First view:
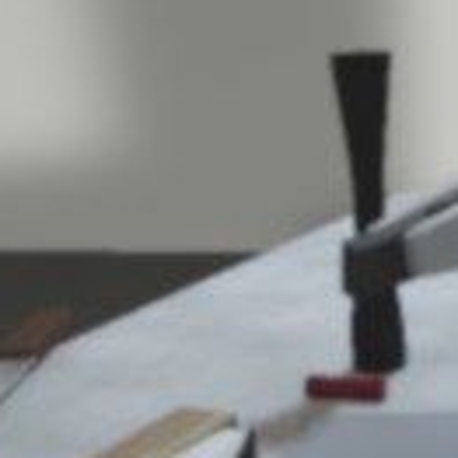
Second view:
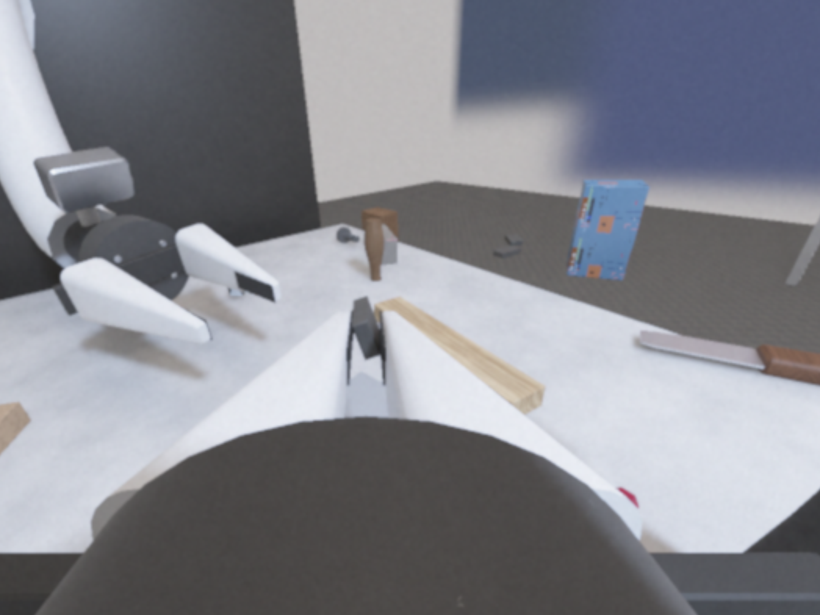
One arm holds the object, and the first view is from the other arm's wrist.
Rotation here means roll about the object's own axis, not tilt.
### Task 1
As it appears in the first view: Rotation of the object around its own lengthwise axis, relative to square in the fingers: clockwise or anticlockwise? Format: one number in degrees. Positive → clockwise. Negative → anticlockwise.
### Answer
20
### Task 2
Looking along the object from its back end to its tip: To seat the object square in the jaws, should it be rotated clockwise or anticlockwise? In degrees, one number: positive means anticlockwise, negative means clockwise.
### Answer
-20
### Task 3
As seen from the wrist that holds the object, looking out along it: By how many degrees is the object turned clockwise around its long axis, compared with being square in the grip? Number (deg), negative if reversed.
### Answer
-20
